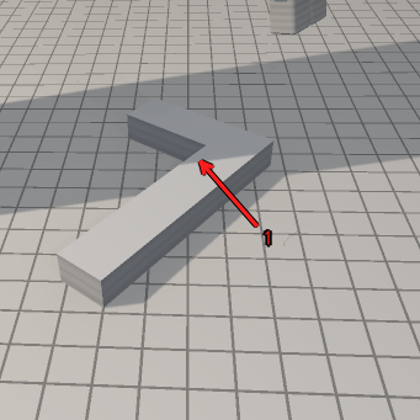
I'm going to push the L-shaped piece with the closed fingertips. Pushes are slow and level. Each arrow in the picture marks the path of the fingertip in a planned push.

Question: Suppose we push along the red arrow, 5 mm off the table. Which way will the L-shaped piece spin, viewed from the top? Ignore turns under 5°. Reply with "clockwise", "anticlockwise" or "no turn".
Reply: anticlockwise
